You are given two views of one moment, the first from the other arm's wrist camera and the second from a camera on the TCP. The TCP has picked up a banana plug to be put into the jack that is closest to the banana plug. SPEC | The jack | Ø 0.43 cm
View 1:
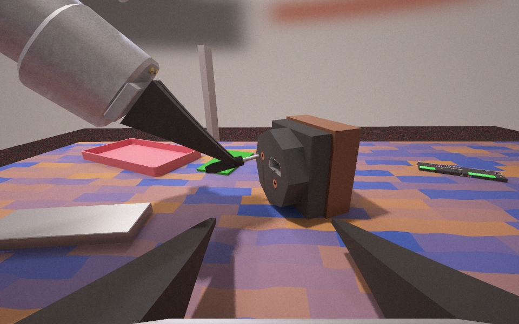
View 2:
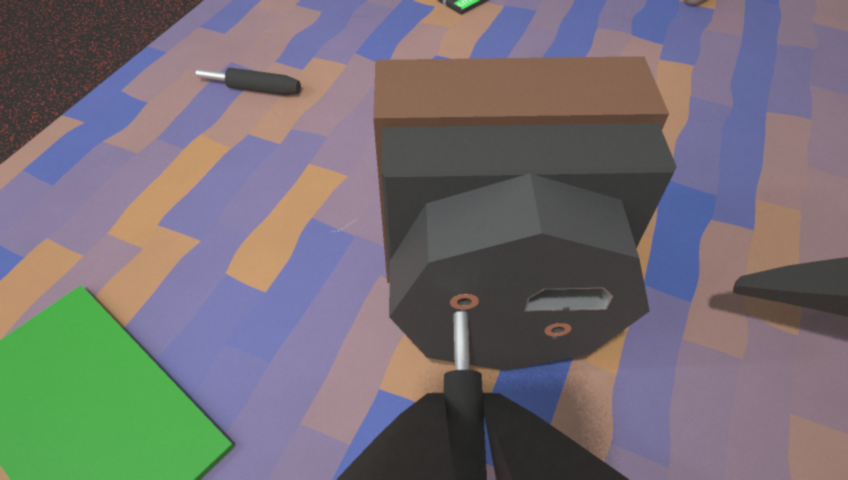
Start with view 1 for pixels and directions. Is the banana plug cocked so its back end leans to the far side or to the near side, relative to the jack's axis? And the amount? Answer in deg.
4° to the far side
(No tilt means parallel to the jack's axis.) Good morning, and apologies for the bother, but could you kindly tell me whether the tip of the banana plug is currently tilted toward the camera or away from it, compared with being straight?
Toward
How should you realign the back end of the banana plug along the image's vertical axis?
Tilt it up
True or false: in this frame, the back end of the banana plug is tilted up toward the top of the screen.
False
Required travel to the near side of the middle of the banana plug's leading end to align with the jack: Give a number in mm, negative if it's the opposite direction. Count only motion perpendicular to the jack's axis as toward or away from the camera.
1
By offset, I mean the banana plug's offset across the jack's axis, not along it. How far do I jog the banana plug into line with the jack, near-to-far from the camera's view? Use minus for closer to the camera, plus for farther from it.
-1 mm
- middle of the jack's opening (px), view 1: (262, 155)
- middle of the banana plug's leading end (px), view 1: (258, 155)
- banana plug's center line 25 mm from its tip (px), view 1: (235, 162)
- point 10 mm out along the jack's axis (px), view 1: (253, 157)
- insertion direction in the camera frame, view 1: [0.93, -0.15, 0.33]
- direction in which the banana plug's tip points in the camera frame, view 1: [0.93, -0.26, 0.25]
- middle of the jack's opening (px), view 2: (464, 301)
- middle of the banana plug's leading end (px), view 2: (460, 312)
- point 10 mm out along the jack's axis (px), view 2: (466, 332)
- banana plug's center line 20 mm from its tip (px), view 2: (462, 382)
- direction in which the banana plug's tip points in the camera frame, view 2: [0.00, -0.87, 0.50]
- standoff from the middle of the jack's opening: 4 mm
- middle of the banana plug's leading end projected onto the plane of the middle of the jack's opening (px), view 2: (459, 301)
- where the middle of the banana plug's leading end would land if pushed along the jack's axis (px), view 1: (262, 155)
